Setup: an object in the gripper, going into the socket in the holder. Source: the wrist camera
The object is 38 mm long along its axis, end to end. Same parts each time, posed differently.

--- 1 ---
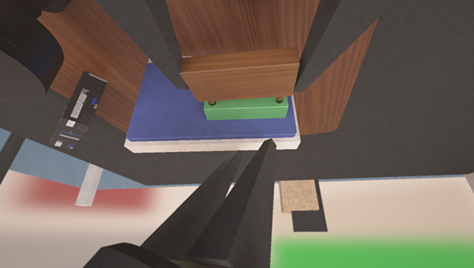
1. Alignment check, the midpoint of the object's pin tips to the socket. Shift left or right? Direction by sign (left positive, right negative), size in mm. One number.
-0.1
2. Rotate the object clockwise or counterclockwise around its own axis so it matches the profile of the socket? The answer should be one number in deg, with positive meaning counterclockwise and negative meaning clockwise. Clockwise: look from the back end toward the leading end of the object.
1.1
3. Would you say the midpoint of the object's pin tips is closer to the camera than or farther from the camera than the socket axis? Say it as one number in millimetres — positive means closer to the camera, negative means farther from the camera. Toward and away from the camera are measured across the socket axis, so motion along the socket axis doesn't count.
0.2
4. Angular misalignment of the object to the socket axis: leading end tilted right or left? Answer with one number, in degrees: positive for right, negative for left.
4.4

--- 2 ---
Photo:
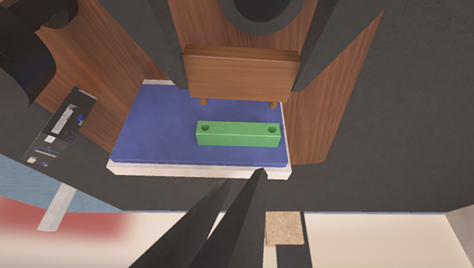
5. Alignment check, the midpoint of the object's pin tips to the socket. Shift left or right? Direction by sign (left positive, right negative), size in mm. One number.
-0.9
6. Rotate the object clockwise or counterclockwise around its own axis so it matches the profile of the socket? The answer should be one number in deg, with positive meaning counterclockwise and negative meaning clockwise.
0.0
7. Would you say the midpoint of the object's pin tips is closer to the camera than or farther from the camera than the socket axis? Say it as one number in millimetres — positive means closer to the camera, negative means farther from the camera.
-10.8
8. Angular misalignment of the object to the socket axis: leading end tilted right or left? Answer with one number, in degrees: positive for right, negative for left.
-1.6

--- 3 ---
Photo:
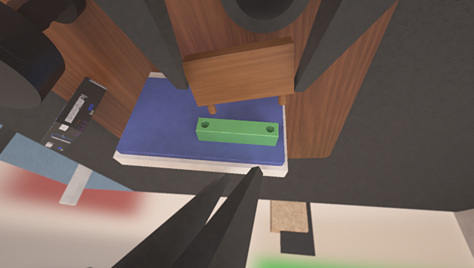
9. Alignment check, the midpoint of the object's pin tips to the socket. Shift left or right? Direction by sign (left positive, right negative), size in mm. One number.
5.9
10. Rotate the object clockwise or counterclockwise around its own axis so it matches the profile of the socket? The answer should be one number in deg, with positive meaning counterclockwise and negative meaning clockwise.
-3.5
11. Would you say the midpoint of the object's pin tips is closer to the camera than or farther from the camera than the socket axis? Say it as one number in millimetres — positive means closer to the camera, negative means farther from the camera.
-5.7
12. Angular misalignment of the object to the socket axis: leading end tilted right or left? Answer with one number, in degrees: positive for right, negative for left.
11.8
